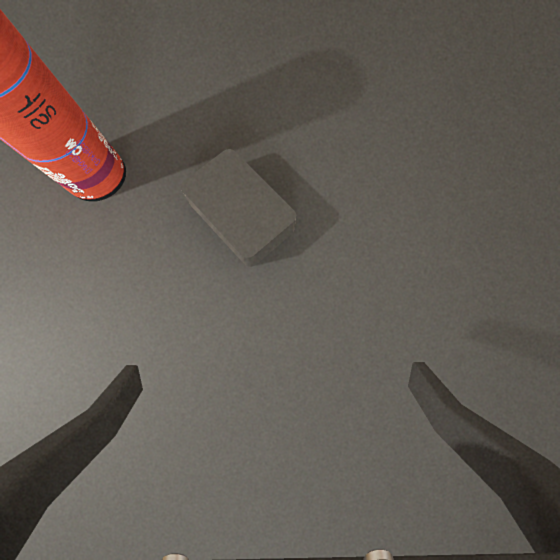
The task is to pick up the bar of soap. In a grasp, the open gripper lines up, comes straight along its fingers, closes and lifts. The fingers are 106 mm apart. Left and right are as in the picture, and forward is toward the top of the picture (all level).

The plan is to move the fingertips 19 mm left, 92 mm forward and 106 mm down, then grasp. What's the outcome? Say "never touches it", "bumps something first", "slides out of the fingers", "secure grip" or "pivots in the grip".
slides out of the fingers

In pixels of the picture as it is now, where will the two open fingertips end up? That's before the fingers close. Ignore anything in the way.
(188, 246) and (317, 246)
